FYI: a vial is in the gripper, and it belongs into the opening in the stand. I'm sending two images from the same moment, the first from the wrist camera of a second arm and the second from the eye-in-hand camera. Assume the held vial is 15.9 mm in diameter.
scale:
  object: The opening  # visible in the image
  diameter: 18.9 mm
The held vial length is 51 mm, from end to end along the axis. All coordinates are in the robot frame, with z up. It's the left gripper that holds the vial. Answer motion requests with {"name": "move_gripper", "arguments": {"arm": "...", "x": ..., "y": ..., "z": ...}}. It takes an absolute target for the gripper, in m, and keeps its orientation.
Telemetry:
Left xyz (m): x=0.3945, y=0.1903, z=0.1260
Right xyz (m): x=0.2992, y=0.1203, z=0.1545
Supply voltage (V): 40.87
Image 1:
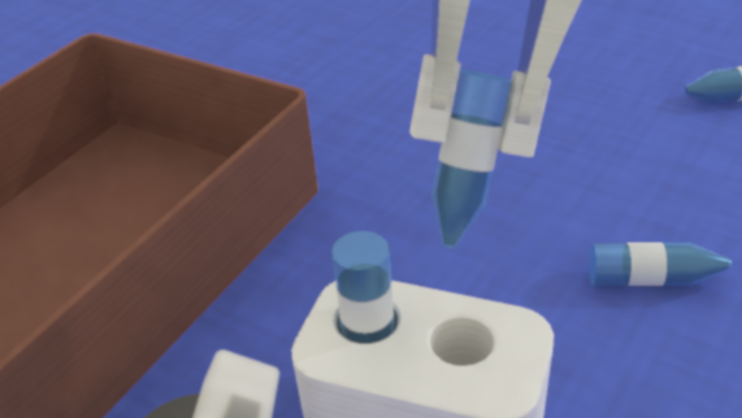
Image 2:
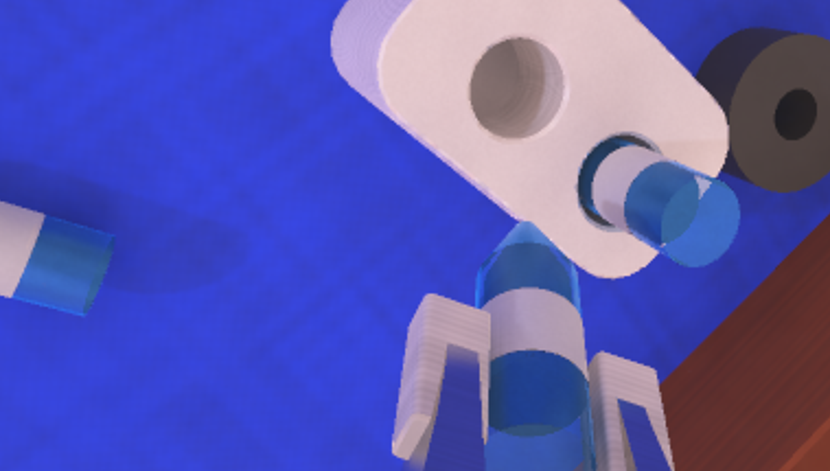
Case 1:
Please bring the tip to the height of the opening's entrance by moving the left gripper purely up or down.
{"name": "move_gripper", "arguments": {"arm": "left", "x": 0.3945, "y": 0.1903, "z": 0.1088}}

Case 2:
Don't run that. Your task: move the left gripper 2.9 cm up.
{"name": "move_gripper", "arguments": {"arm": "left", "x": 0.3945, "y": 0.1903, "z": 0.1550}}
